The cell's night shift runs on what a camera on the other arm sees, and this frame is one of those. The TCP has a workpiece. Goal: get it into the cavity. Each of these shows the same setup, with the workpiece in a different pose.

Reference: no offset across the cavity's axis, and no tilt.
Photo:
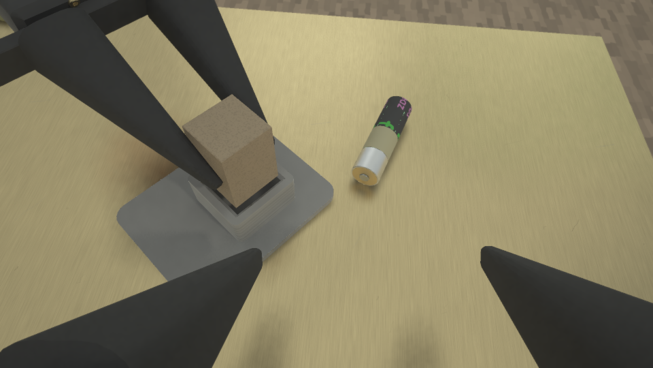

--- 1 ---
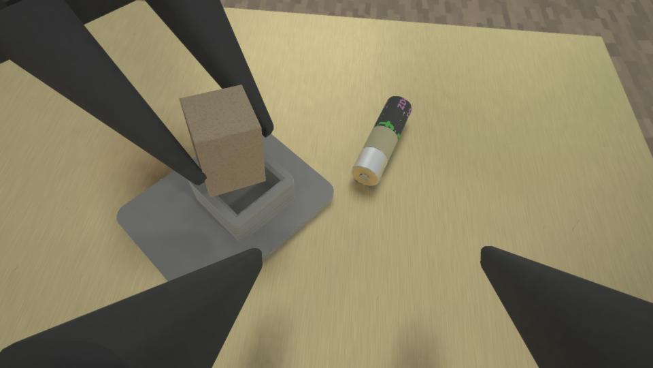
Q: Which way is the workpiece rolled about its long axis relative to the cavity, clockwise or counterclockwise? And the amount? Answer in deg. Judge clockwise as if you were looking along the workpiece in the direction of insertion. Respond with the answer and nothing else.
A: Clockwise, 22°

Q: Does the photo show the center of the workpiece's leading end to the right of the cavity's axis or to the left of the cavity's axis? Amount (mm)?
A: Left, 4.0 mm

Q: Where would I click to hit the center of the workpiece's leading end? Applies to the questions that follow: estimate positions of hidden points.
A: [230, 168]

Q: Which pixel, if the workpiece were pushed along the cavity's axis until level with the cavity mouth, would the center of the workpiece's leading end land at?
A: [233, 179]

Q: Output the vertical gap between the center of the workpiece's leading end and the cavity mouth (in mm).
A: 11.1 mm

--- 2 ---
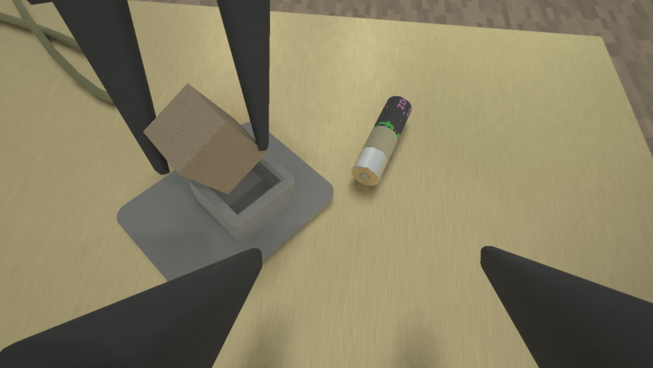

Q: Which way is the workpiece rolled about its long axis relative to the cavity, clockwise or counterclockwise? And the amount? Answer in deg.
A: Clockwise, 4°

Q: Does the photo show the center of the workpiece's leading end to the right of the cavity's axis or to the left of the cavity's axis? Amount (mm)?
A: Left, 1.7 mm

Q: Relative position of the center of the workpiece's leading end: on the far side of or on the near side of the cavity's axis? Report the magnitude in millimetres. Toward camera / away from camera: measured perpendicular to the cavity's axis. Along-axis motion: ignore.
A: Far side, 3.4 mm

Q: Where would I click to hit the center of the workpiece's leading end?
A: [231, 155]

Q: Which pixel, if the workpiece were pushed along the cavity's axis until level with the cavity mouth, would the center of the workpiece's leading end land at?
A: [236, 174]

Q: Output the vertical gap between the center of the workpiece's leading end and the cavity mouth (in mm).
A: 17.4 mm

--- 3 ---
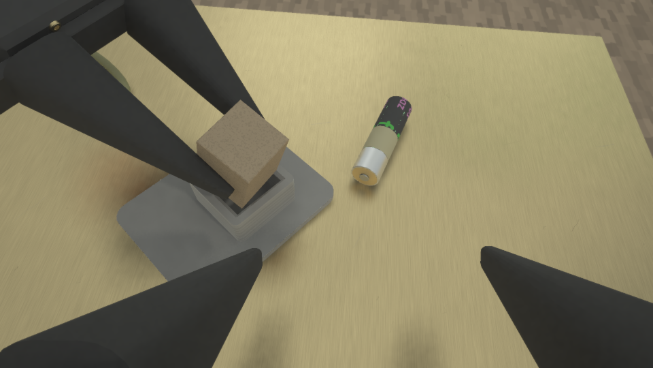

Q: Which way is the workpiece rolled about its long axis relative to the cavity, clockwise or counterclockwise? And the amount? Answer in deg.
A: Counterclockwise, 10°

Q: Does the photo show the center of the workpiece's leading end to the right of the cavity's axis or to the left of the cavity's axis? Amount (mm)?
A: Left, 0.4 mm

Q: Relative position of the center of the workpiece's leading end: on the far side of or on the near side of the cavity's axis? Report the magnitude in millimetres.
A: Far side, 0.3 mm

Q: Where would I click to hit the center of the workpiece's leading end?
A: [238, 172]

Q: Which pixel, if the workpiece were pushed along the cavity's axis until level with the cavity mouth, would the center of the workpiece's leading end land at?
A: [240, 178]

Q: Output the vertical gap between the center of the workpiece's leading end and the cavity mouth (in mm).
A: 5.9 mm

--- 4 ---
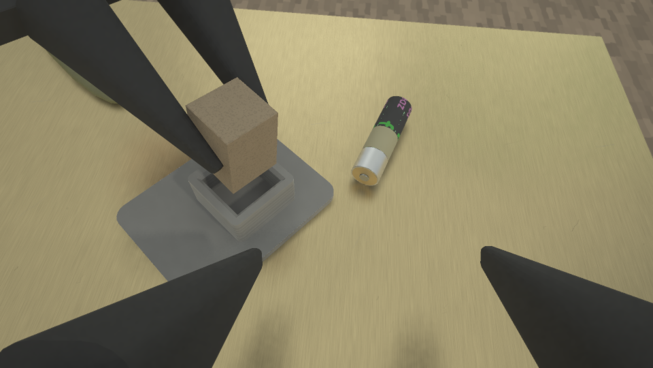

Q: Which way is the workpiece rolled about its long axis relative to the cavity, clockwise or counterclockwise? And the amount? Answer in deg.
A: 0°

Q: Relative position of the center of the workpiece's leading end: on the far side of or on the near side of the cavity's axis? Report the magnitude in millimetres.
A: Far side, 4.0 mm

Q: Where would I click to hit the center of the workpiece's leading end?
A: [237, 161]

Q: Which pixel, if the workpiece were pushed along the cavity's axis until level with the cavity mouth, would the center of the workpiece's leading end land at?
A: [240, 172]

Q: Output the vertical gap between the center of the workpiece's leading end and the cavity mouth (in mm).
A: 10.3 mm

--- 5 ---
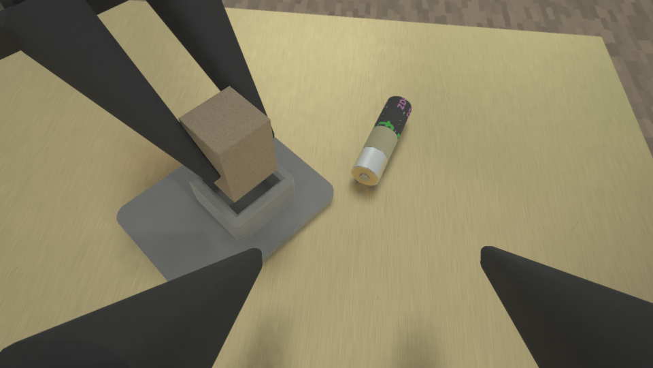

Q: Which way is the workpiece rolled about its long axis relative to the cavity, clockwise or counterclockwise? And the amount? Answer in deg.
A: 0°

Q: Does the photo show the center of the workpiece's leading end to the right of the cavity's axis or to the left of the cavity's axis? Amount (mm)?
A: Right, 0.1 mm

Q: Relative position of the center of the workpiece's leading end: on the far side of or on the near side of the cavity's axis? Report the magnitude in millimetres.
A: Far side, 0.1 mm

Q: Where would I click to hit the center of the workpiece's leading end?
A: [238, 169]

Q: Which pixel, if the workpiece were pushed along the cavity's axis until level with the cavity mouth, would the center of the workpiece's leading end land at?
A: [241, 178]

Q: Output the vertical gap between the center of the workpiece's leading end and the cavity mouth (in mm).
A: 8.2 mm

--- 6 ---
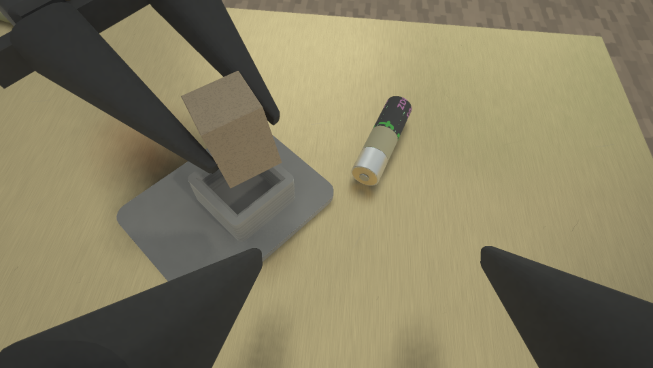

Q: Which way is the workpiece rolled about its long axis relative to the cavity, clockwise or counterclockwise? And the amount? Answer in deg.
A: Clockwise, 17°

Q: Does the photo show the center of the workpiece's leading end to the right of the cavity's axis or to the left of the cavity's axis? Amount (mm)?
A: Right, 5.4 mm

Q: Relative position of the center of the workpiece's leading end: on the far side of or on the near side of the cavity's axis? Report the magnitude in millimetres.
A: Far side, 3.2 mm

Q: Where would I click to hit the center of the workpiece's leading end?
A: [246, 157]

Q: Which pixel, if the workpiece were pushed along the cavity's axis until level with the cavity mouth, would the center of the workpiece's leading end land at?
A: [249, 171]

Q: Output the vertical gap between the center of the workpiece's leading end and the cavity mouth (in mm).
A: 13.4 mm

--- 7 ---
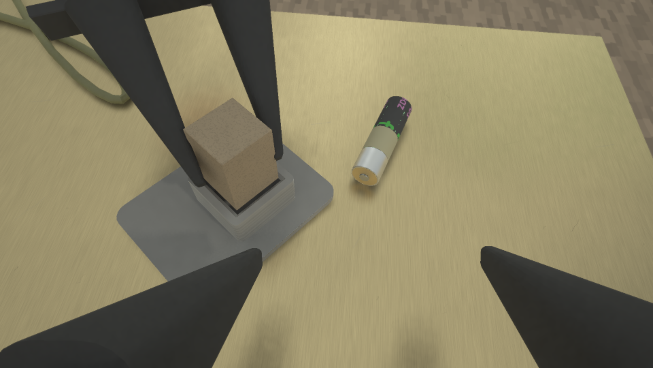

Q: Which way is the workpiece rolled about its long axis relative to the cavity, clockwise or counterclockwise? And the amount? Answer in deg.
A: 0°

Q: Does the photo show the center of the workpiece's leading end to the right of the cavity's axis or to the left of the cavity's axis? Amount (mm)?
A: 0.0 mm

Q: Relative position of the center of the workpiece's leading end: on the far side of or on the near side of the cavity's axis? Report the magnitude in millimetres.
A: 0.0 mm

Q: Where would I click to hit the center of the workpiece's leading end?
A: [240, 178]

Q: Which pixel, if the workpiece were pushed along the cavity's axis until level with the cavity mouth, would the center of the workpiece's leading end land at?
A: [241, 178]

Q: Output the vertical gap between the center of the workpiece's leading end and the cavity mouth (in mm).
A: 0.3 mm
